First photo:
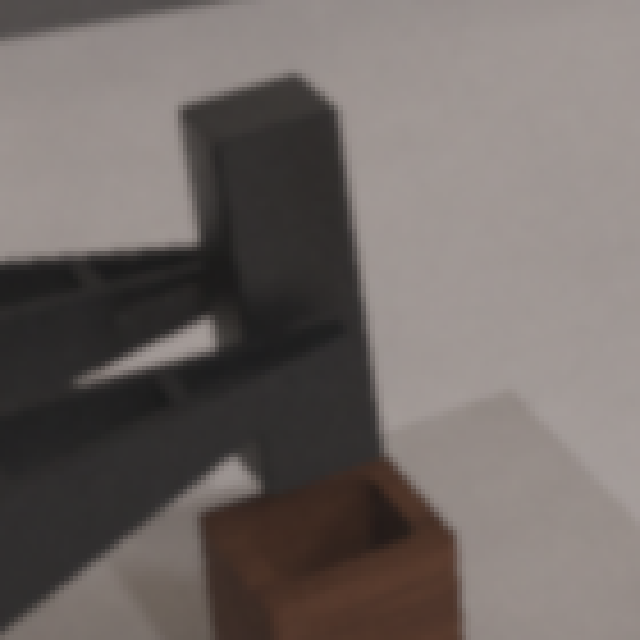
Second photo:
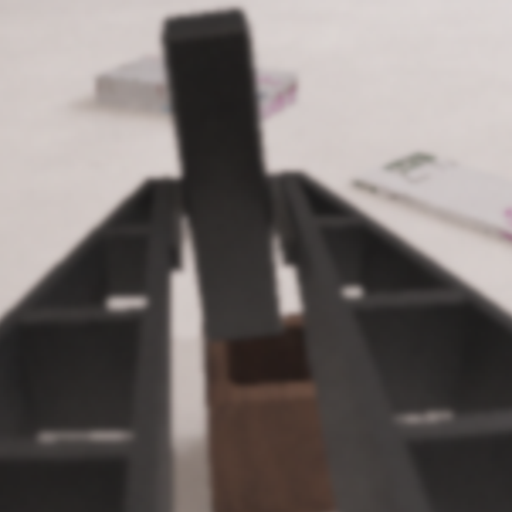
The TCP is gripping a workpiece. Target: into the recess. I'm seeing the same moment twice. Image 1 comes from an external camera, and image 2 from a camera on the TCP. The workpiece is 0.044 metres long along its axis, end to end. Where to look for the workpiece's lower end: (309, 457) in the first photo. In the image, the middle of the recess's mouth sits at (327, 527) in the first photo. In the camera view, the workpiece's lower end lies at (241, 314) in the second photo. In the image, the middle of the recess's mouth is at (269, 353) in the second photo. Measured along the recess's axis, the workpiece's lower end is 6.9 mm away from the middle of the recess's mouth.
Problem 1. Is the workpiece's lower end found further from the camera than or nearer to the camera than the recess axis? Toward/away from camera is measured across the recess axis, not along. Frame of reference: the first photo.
further
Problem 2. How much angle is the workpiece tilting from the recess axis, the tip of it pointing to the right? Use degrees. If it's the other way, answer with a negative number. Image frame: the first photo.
+2
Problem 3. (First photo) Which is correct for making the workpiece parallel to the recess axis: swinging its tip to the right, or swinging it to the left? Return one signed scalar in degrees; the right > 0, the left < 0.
-2
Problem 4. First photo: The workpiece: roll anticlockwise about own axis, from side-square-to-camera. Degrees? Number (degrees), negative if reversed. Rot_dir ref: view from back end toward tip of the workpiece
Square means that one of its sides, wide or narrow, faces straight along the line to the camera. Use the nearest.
+19
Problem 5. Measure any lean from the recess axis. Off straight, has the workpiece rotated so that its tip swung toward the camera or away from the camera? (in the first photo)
Toward the camera
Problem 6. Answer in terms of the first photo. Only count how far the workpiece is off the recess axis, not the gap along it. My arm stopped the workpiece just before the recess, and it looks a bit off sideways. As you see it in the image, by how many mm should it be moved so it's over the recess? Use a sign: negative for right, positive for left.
-1.2 mm
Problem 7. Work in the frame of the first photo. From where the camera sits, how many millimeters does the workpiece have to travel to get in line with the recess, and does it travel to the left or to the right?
1.2 mm, to the right
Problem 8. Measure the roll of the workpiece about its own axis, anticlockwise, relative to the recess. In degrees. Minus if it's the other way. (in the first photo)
-1
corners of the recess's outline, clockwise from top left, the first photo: (233, 519), (367, 472), (421, 534), (284, 584)
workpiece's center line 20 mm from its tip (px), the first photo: (286, 302)
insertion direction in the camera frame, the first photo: [-0.01, 0.83, 0.55]
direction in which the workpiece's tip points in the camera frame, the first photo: [0.04, 0.87, 0.49]
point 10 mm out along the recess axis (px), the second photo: (269, 296)
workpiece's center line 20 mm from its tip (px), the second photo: (225, 190)
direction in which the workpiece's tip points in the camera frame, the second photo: [0.12, 0.89, 0.44]
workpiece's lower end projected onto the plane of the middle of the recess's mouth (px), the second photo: (242, 353)
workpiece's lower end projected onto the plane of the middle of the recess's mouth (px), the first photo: (314, 506)
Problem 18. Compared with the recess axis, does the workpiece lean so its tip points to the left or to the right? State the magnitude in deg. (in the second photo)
right, 5°
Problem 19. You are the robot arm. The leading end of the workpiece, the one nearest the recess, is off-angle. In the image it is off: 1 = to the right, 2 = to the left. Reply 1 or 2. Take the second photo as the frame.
1
